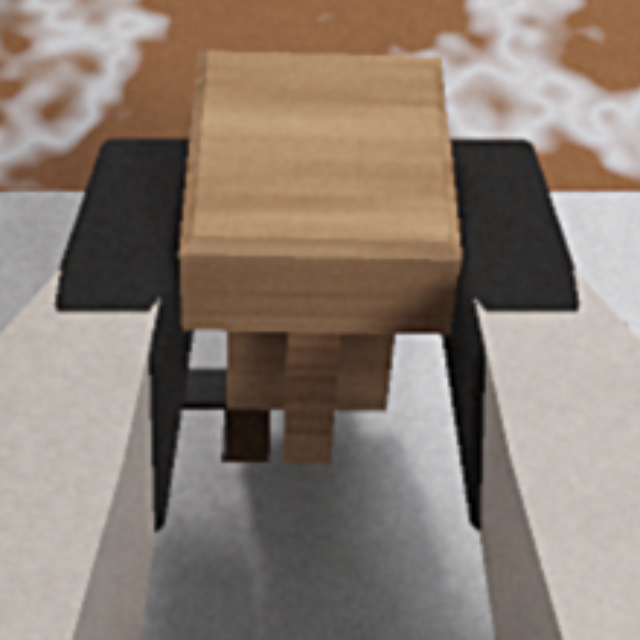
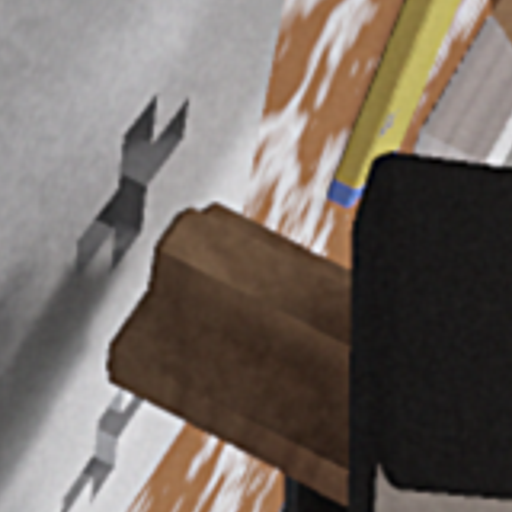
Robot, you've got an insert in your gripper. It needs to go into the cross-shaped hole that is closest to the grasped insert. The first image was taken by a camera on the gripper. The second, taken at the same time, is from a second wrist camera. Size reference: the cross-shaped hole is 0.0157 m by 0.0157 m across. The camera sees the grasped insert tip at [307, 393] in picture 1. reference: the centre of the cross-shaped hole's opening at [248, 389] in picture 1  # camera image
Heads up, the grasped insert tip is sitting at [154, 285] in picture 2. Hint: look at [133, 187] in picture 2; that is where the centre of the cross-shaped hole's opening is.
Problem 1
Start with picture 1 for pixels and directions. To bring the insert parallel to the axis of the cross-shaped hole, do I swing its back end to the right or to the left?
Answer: Left

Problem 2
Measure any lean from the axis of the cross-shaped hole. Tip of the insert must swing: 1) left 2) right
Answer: 2

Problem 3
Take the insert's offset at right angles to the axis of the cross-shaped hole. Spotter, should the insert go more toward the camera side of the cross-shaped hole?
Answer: No

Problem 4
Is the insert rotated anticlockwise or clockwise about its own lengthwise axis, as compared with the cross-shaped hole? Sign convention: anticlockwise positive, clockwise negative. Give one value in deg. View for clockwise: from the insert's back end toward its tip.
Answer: 0
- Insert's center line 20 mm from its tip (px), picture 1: [313, 269]
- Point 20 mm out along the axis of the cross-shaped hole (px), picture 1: [241, 271]
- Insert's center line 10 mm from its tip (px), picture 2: [275, 347]
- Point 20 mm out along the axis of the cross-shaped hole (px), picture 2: [382, 312]
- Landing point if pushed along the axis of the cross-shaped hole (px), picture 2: [109, 262]
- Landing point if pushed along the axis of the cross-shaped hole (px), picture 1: [307, 413]

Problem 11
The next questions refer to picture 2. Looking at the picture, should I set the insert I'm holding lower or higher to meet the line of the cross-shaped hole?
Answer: higher

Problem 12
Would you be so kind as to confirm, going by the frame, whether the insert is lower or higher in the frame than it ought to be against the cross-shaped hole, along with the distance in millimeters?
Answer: Lower, 5.6 mm

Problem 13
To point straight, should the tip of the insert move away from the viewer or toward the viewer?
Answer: away

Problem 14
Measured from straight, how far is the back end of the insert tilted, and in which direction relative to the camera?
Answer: 2°, away from the camera
